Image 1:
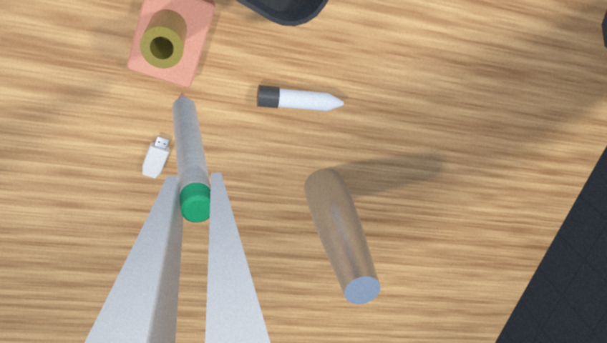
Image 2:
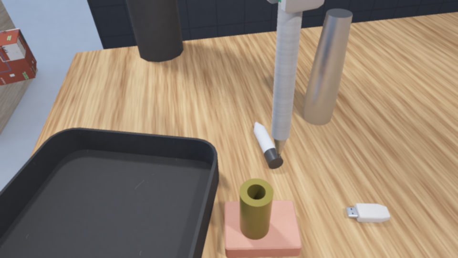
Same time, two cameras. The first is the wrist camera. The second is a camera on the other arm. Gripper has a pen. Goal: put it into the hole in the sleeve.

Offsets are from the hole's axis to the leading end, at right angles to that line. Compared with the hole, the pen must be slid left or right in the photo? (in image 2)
Left
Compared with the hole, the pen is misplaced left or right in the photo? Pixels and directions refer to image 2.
Right
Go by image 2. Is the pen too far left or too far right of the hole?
right
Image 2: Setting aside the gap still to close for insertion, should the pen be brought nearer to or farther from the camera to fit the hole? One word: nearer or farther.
nearer
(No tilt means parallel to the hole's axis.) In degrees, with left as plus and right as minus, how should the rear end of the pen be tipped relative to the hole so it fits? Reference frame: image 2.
-2°
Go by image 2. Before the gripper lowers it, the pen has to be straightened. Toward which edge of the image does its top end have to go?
Right
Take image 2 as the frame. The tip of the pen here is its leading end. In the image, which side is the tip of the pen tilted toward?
Right
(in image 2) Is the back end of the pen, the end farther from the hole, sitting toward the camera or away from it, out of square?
Away from it
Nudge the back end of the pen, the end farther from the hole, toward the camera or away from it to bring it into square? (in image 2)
Toward the camera
